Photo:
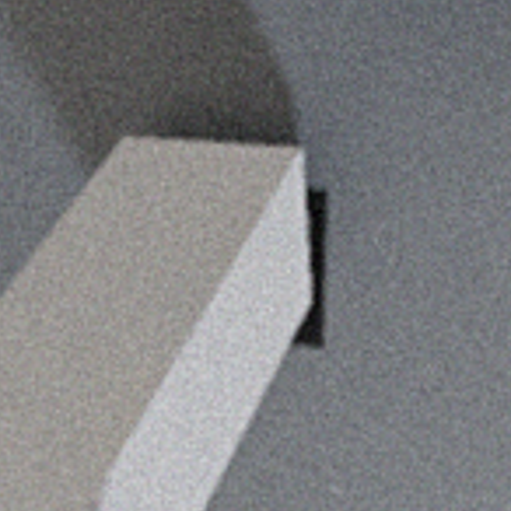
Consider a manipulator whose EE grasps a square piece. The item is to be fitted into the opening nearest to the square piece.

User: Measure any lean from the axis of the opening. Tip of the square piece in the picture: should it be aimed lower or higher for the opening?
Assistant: lower
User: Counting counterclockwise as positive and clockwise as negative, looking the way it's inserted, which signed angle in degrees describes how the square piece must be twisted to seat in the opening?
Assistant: -2°
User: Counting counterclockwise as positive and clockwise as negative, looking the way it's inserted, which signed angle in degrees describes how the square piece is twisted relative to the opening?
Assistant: 2°
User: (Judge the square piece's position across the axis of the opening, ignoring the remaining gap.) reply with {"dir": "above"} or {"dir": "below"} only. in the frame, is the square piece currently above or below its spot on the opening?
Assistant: {"dir": "above"}
